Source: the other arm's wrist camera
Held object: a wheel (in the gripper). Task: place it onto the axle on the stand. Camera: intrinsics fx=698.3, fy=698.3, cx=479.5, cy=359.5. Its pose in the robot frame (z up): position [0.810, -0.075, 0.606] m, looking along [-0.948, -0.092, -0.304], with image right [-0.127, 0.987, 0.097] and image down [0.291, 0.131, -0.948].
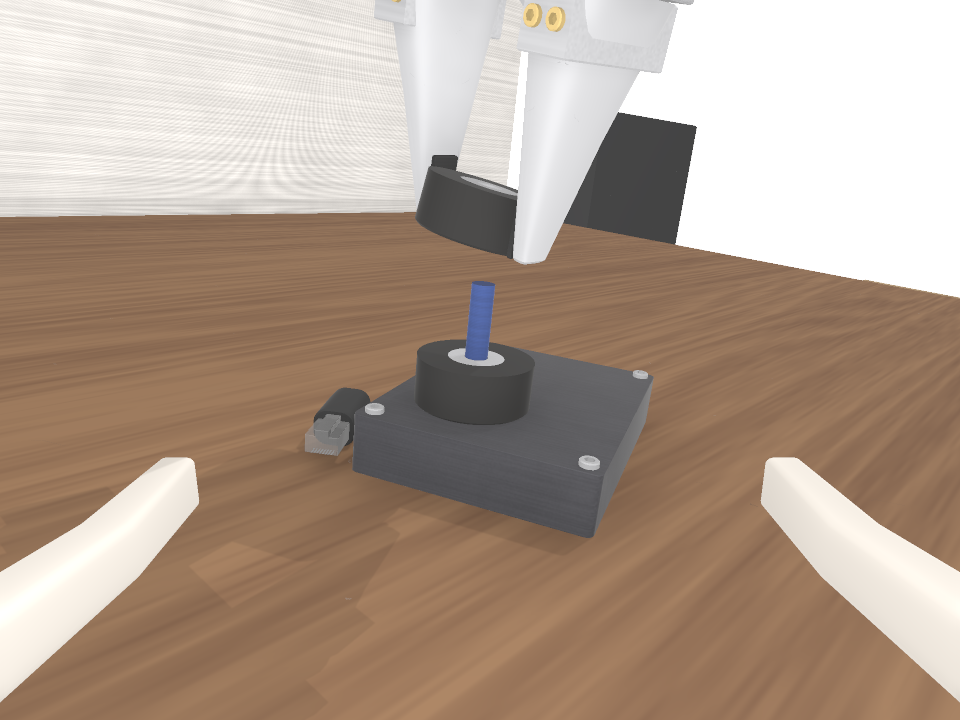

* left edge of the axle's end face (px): (471, 282)
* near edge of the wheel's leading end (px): (472, 248)
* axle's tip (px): (483, 283)
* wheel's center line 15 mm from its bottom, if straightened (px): (478, 191)
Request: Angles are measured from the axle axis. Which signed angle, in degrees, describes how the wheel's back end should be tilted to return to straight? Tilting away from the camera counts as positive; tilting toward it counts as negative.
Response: +2°
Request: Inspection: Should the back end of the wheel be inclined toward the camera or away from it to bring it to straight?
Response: The back end should be inclined 2° away from the camera.
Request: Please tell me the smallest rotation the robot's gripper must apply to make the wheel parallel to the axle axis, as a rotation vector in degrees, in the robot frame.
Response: [12, 0, 0]
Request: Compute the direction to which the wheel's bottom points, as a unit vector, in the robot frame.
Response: [0.00, -0.20, -0.98]
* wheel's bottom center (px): (474, 237)
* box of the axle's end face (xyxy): [471, 280, 495, 286]
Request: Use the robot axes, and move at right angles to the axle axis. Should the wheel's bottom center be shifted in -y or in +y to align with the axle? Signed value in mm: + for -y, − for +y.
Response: -4.6
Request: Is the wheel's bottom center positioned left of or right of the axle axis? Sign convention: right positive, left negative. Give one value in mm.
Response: -4.6
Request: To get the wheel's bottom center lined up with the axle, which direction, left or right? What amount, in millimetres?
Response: right, 4.6 mm
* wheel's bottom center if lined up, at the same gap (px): (488, 238)
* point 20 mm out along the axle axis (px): (489, 224)
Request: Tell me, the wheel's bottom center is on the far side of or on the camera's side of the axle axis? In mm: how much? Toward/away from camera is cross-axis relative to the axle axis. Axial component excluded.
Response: far side, 0.1 mm
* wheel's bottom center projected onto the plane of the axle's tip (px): (470, 282)
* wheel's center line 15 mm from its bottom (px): (487, 193)
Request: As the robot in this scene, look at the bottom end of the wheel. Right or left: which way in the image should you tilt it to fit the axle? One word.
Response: right
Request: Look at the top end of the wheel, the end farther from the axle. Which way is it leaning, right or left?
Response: Right
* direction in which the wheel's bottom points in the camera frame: [-0.29, 0.90, 0.32]
